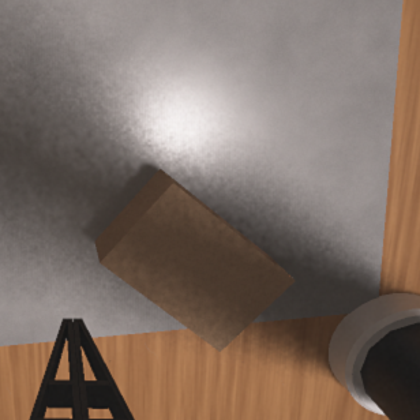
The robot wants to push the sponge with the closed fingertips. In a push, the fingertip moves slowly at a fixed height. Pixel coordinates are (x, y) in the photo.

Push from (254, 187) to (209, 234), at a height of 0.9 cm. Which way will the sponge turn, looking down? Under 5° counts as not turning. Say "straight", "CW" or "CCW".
straight
